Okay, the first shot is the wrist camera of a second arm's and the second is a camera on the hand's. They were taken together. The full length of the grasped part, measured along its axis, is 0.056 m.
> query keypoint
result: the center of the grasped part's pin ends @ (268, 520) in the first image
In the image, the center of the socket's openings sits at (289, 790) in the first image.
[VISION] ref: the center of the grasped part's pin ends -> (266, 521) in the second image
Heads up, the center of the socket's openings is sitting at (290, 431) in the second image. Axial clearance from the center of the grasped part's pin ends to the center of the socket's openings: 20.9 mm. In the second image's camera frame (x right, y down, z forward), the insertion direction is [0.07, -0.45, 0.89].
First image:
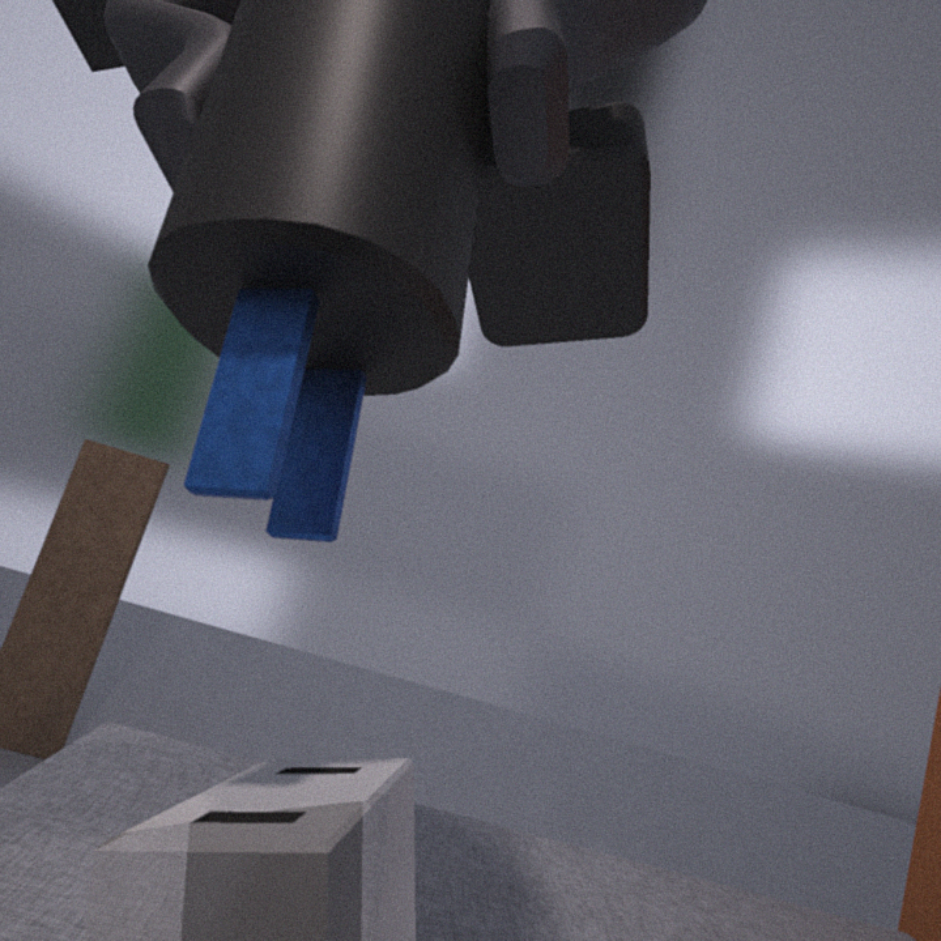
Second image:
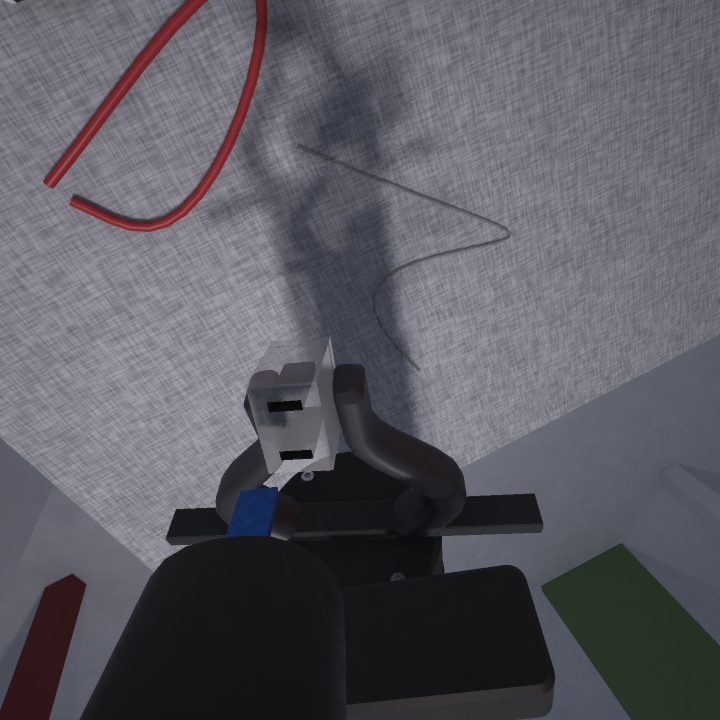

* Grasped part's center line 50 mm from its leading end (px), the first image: (369, 80)
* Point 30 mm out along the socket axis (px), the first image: (302, 428)
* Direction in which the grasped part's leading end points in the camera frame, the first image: [-0.10, 0.94, -0.34]
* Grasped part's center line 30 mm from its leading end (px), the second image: (227, 699)
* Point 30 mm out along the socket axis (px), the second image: (251, 547)
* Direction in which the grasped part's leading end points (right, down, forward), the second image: [-0.05, -0.34, 0.94]
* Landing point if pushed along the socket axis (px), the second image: (290, 447)
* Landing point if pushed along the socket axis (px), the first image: (254, 806)
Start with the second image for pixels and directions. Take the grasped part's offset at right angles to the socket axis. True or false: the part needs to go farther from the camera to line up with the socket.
False
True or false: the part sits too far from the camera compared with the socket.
True
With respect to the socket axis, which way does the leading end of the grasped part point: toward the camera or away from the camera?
Away
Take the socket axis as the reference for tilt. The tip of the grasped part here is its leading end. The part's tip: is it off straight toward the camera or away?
Away, by 9°.
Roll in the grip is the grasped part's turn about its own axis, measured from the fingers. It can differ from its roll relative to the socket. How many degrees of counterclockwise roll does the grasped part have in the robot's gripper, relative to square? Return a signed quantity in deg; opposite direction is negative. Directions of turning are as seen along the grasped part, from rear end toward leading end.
0
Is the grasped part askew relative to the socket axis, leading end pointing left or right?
Left
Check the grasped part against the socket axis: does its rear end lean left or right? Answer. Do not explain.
Right
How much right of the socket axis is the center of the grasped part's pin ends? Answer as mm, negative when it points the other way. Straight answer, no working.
+1.1
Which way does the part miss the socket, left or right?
right
